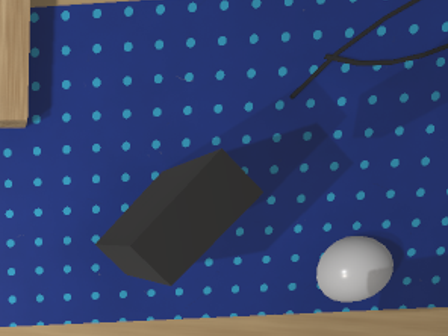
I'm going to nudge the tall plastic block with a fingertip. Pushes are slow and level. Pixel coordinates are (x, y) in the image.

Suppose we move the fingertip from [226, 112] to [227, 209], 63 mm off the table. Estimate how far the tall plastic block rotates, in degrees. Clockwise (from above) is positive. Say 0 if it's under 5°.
26
